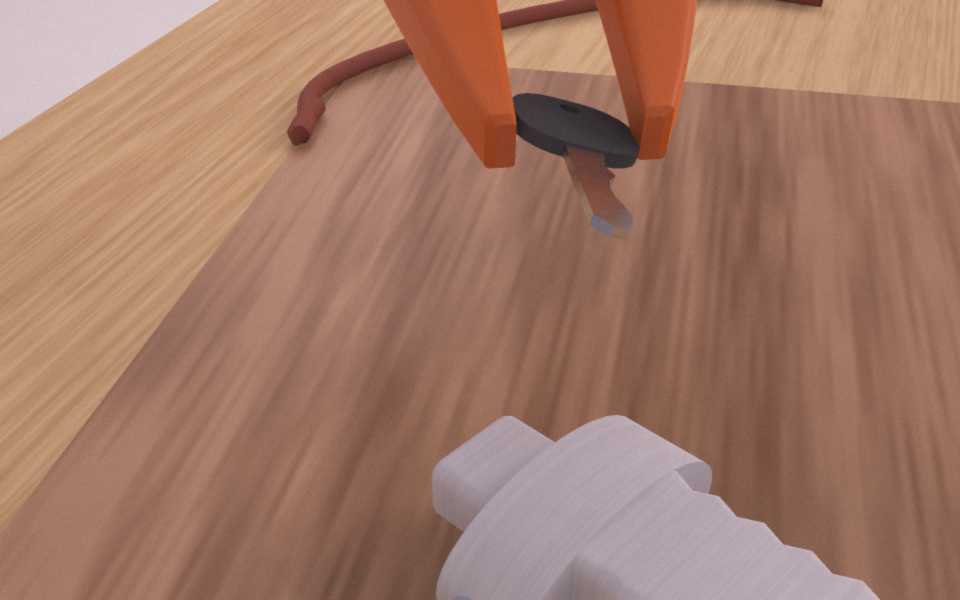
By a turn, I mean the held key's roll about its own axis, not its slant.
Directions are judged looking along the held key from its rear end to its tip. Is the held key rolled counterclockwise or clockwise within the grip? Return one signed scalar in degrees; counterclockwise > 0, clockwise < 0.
18
